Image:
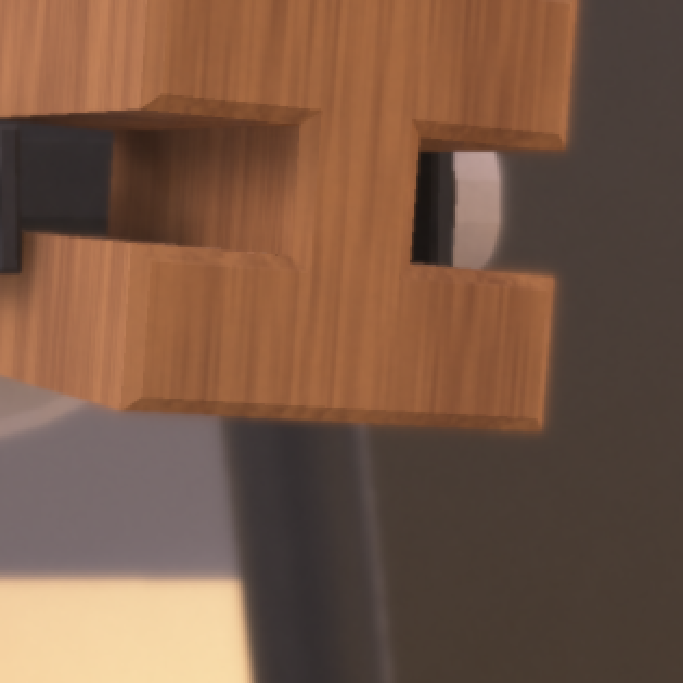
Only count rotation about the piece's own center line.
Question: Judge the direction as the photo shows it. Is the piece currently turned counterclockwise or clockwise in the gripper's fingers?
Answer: clockwise

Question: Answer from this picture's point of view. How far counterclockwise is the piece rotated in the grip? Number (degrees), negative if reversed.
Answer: -4
